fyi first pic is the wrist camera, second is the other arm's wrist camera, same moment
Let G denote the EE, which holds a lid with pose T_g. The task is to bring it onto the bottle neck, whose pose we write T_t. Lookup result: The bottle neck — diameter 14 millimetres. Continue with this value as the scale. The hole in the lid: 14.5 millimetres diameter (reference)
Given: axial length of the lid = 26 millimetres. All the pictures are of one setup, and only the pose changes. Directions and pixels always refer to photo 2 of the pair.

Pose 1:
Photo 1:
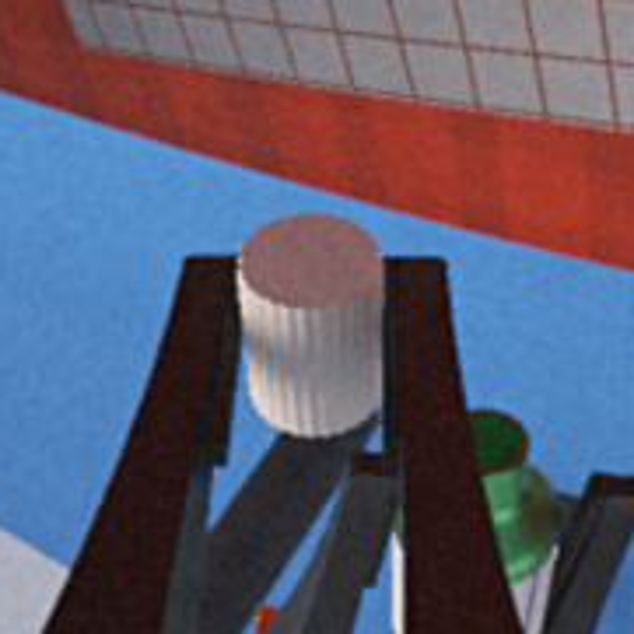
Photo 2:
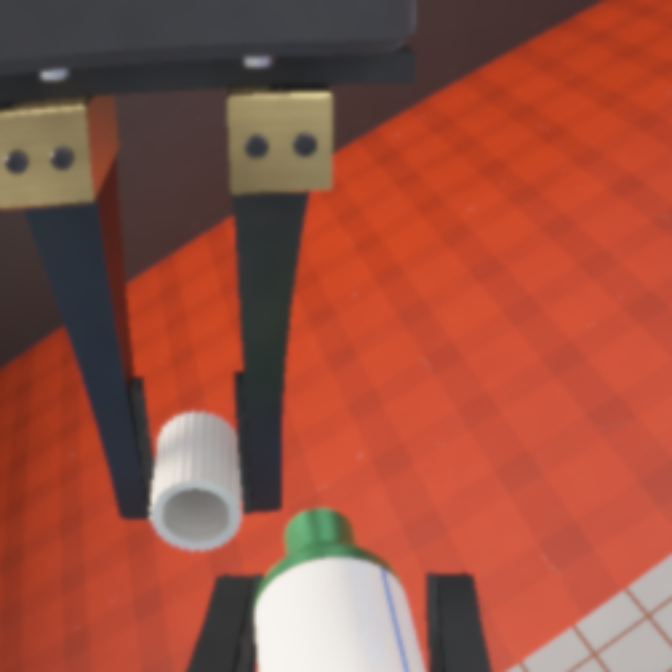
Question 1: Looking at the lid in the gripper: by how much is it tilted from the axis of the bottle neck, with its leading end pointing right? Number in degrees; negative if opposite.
0

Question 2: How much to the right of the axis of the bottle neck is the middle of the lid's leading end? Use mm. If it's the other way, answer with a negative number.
-24.8

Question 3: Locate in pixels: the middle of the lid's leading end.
[196, 516]

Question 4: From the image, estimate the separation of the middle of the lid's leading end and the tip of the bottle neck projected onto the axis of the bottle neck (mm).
11.0

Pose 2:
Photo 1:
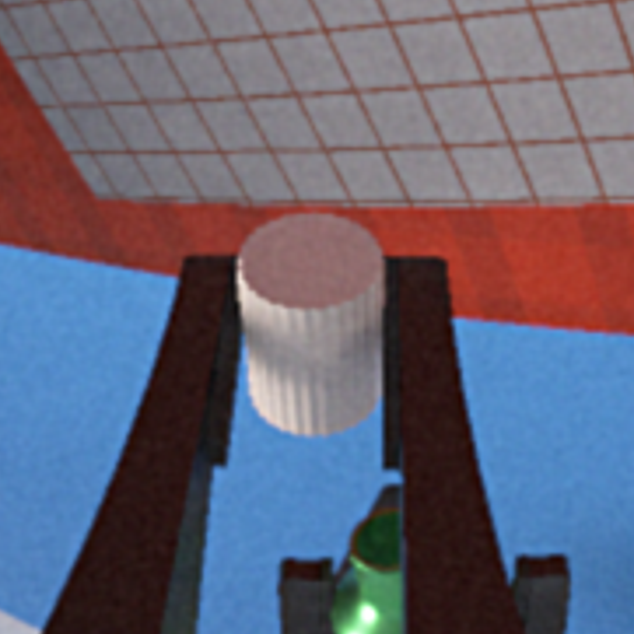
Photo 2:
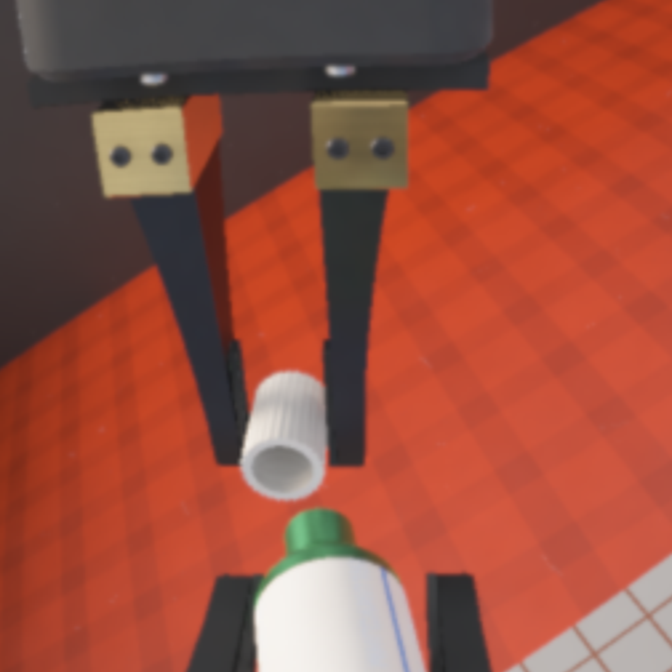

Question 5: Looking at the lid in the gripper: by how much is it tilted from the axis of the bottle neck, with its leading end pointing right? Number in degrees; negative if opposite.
-10

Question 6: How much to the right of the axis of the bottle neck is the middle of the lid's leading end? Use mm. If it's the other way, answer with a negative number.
-6.0

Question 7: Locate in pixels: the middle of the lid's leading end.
[282, 469]

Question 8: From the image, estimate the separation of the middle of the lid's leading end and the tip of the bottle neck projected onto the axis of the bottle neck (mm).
30.9
